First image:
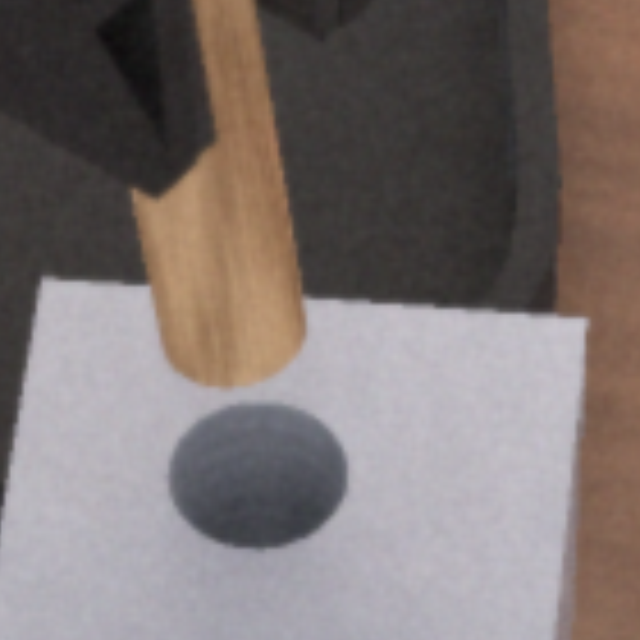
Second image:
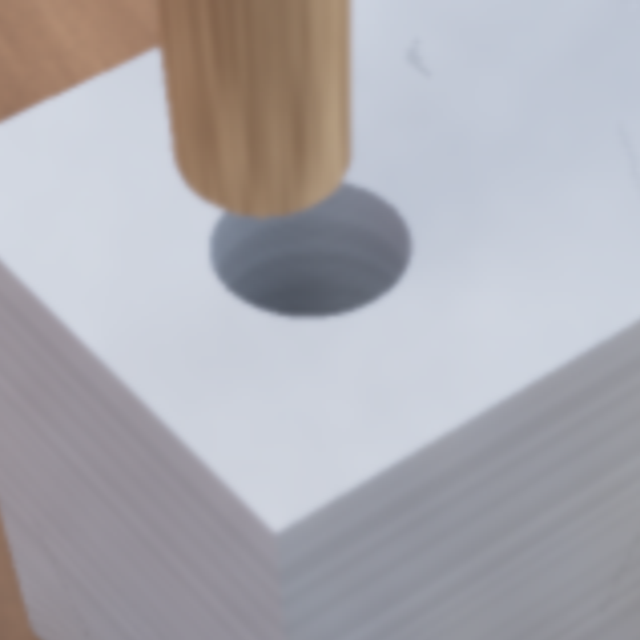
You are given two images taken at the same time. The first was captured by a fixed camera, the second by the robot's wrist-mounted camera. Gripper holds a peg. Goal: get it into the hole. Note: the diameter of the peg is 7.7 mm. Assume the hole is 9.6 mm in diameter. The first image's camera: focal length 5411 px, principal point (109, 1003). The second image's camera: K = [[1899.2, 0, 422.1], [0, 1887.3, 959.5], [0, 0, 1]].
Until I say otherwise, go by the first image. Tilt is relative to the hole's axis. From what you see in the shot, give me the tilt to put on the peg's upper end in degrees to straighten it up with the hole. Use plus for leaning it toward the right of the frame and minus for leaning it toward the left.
5°

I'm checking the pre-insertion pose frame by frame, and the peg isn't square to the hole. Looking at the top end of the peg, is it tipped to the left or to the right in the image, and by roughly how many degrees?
To the left, about 5°

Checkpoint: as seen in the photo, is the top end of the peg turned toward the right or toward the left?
left

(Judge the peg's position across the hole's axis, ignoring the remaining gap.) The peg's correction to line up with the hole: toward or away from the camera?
Toward

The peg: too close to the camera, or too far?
Too far

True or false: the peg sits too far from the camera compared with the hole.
True

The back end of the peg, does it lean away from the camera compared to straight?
Yes

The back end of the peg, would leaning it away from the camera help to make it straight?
No

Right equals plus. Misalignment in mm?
-0.9 mm

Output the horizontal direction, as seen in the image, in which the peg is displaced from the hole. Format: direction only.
left

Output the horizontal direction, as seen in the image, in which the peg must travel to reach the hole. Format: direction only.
right
